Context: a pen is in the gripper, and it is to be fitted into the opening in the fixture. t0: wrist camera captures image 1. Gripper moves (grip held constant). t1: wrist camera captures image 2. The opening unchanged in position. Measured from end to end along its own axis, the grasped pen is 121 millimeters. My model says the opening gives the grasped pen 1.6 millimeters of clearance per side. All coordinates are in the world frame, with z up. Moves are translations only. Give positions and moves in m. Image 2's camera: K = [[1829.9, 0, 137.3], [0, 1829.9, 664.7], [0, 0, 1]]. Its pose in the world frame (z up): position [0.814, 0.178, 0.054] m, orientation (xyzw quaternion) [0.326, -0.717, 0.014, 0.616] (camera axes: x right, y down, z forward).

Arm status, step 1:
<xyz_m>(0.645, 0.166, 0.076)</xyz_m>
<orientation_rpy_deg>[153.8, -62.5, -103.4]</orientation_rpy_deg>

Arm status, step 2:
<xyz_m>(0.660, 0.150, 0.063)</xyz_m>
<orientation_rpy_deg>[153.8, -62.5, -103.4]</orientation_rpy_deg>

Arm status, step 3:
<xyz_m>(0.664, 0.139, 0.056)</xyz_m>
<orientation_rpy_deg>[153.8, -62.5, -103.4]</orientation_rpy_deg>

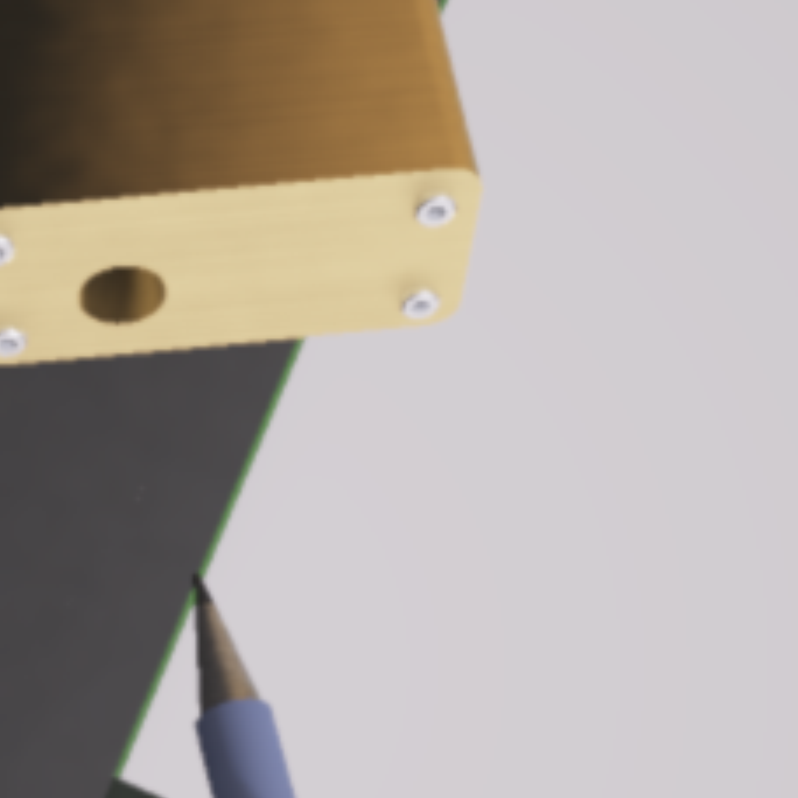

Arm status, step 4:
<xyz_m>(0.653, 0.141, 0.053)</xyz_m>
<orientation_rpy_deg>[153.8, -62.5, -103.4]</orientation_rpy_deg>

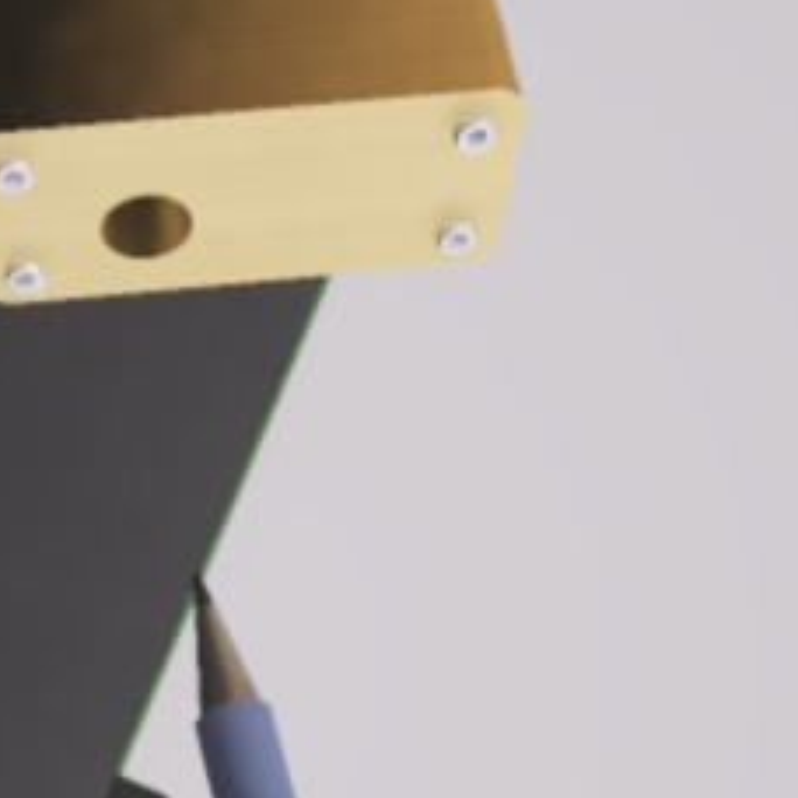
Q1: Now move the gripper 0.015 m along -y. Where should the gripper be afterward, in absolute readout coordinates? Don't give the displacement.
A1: (0.653, 0.126, 0.053)
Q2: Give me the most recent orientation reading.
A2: [153.8, -62.5, -103.4]
